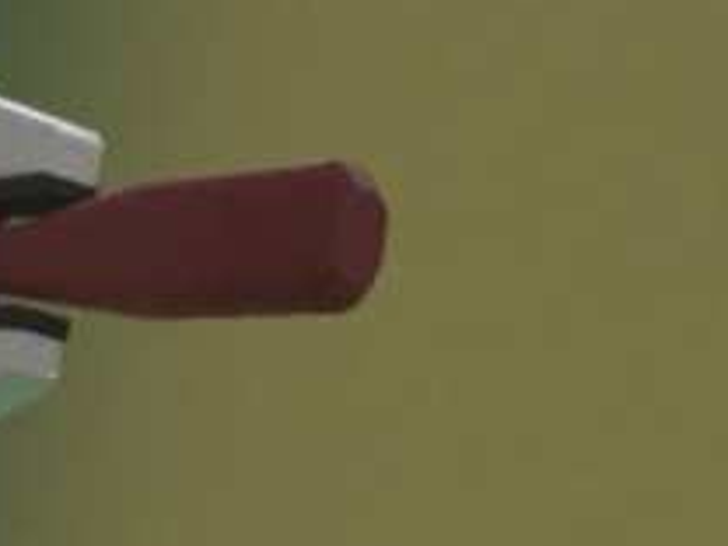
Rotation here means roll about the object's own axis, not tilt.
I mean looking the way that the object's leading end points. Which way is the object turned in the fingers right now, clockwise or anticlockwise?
Clockwise

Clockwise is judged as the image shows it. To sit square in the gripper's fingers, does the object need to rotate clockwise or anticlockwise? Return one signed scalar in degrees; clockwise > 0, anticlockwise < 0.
4
